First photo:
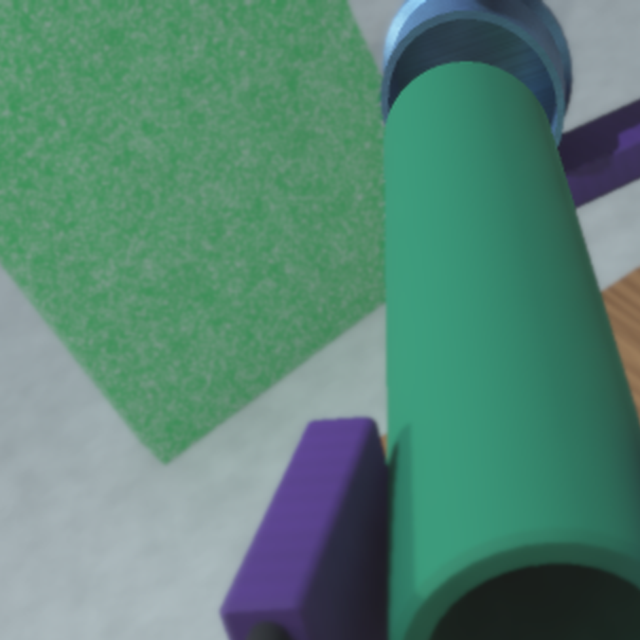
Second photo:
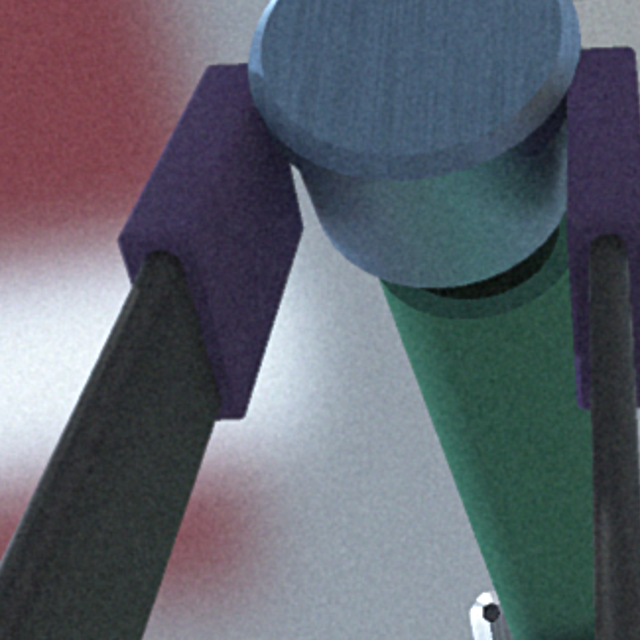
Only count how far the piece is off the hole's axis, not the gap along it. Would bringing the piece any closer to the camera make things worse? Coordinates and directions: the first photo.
No
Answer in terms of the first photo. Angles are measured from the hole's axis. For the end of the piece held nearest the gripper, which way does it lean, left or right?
right
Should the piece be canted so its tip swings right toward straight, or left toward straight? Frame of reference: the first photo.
Right
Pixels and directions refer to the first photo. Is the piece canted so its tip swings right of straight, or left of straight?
Left
